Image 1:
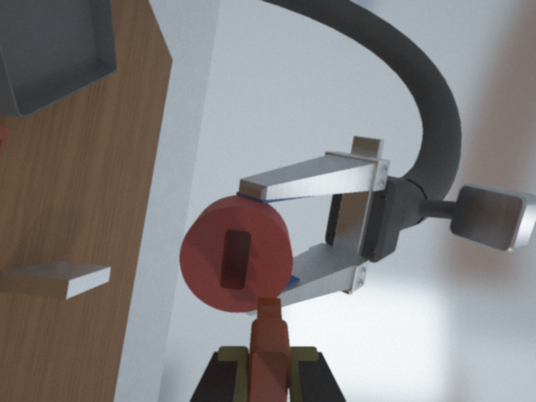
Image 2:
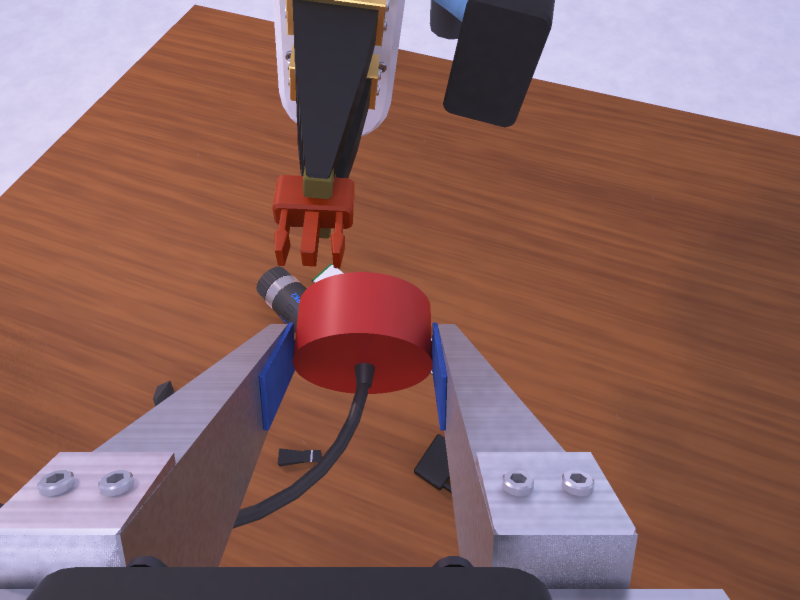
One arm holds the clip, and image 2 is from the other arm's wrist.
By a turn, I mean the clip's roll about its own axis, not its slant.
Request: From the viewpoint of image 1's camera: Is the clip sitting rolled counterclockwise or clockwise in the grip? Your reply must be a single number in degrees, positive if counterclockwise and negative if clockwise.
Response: -3
